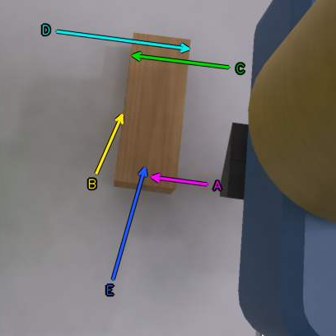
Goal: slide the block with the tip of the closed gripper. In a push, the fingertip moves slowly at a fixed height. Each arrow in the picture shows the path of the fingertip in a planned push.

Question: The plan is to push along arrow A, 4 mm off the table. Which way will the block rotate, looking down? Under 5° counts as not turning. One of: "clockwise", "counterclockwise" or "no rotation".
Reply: clockwise
